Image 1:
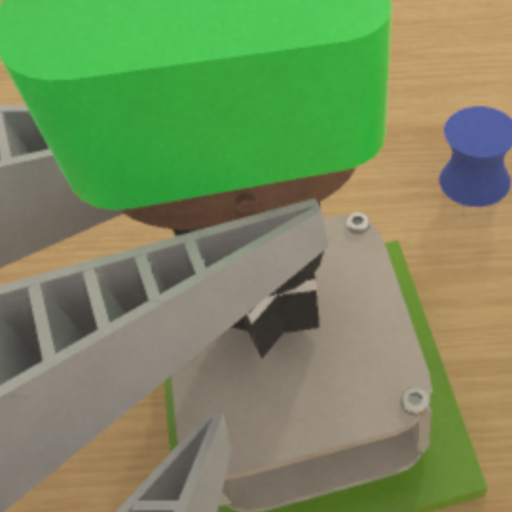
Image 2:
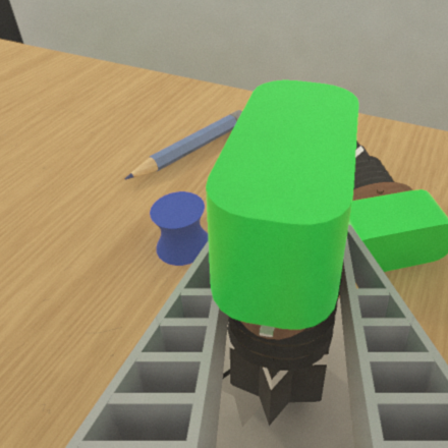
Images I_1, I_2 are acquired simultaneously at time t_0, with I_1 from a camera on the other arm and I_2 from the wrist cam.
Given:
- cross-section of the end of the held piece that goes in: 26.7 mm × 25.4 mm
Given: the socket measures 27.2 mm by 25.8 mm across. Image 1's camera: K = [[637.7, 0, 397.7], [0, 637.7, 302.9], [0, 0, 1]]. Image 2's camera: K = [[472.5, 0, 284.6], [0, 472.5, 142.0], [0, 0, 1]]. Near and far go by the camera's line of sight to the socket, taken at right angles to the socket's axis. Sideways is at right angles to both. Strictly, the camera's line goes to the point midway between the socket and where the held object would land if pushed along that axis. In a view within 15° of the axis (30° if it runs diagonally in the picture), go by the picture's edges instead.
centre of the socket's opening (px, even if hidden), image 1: [269, 294]
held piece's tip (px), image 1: [269, 312]
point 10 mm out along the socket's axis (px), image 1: [262, 272]
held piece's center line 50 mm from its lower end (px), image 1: [239, 174]
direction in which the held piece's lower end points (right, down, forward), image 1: [-0.06, 0.53, 0.84]
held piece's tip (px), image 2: [277, 380]
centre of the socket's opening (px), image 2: [254, 378]
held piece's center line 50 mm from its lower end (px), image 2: [286, 258]
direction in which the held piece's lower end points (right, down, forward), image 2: [-0.05, 0.85, 0.52]
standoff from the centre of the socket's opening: 3 mm
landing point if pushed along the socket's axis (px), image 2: [277, 385]
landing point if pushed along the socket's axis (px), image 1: [271, 318]

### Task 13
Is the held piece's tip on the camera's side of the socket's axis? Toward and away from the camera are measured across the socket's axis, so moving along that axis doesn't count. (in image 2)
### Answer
yes

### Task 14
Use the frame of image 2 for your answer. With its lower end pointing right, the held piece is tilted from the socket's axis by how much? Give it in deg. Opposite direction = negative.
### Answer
-3

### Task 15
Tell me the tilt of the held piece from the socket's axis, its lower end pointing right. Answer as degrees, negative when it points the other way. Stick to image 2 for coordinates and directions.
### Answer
-3

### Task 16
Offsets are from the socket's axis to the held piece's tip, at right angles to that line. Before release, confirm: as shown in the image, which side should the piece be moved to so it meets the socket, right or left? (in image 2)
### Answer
Left

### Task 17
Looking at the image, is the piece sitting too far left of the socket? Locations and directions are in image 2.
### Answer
No

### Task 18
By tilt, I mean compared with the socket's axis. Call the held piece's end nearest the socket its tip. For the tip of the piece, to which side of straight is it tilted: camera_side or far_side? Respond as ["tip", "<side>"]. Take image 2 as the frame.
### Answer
["tip", "camera_side"]

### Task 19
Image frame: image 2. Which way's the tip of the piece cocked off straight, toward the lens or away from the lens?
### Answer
Toward
